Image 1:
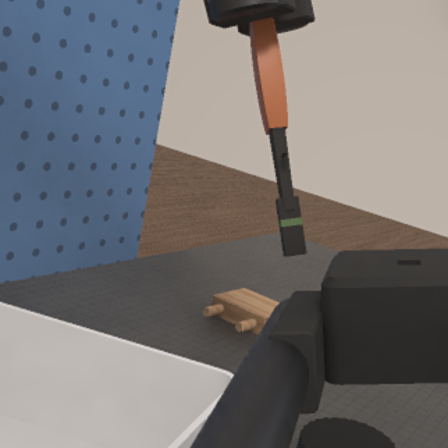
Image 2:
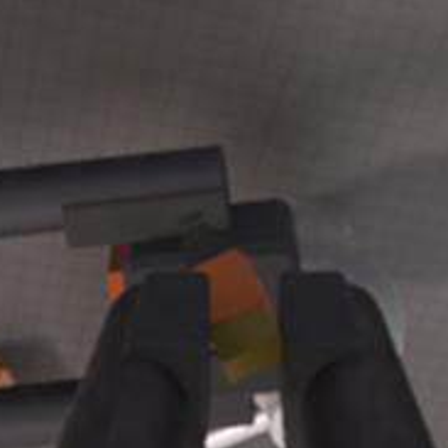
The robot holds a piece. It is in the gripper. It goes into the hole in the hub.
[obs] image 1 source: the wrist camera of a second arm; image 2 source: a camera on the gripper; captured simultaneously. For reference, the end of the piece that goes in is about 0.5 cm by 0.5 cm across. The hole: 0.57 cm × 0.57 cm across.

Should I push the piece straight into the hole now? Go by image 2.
No. Tilt the piece's back end 8° left and 8° to the far side, pivoting on its tip. Turn it 17° clockwise, as seen from its back end. Shift the piece 5 mm right and 27 mm to the far side. Then guide it straight in.
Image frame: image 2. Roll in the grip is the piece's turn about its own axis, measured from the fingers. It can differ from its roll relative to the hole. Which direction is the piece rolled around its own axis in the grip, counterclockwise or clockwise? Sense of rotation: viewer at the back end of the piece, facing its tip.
counterclockwise
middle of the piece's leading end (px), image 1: (295, 255)
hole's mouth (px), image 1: (408, 262)
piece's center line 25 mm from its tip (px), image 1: (279, 152)
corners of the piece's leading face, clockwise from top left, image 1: (283, 256), (303, 253), (306, 253), (286, 256)
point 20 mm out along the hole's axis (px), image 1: (407, 180)
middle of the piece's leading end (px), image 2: (192, 225)
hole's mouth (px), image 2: (213, 343)
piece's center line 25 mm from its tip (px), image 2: (210, 262)
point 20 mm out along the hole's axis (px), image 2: (213, 395)
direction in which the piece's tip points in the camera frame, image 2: [-0.16, -0.27, 0.95]
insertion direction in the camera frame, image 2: [-0.02, -0.40, 0.92]
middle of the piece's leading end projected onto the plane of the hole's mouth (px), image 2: (193, 220)
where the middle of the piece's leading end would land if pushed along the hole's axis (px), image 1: (295, 265)
